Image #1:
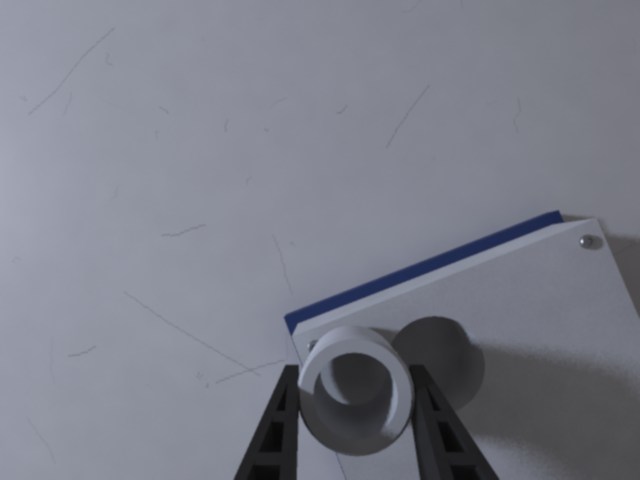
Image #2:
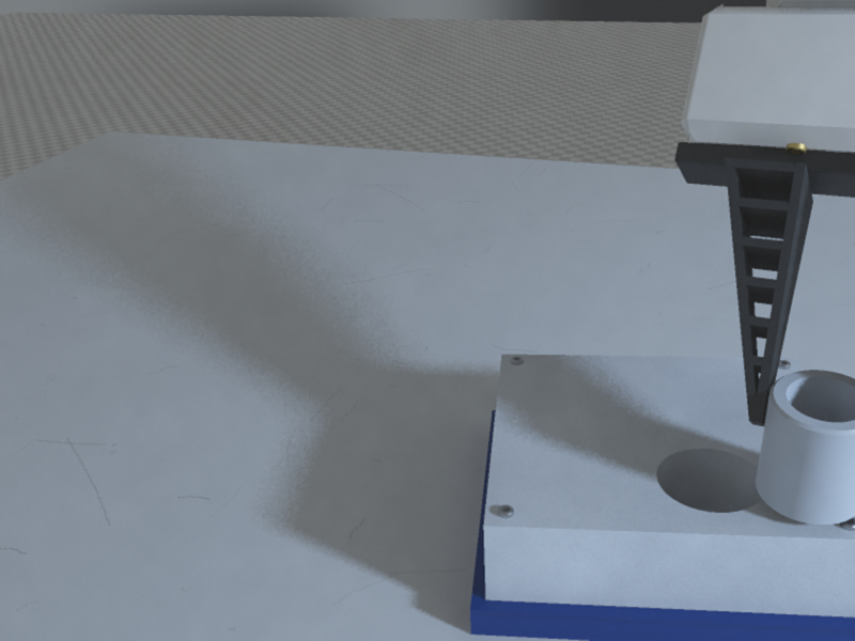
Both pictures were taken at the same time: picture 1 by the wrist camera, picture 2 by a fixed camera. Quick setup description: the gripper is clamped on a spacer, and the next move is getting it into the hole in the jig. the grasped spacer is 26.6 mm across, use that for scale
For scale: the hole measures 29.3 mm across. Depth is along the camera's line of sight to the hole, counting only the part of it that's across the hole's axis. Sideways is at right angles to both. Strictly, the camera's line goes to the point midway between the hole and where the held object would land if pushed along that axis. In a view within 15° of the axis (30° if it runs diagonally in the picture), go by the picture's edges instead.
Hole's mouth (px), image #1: [435, 365]
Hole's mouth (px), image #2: [711, 479]
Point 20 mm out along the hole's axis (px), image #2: [717, 417]
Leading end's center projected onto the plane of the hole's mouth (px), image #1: [352, 368]
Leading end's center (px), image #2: [808, 488]
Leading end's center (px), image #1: [352, 371]

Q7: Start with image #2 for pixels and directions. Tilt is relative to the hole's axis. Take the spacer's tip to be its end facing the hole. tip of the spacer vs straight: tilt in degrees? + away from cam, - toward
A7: +5°

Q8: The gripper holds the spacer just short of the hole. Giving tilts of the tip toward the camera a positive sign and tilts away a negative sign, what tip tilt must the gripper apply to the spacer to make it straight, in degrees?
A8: +5°
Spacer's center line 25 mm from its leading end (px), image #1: [354, 391]
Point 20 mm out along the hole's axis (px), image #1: [454, 384]
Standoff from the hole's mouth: 3.7 mm
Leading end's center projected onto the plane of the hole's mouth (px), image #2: [806, 500]
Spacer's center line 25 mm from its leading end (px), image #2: [823, 413]

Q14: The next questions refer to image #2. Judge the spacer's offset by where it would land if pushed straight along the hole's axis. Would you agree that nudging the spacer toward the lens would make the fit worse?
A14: Yes

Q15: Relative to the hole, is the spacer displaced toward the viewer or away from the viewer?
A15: Toward the viewer
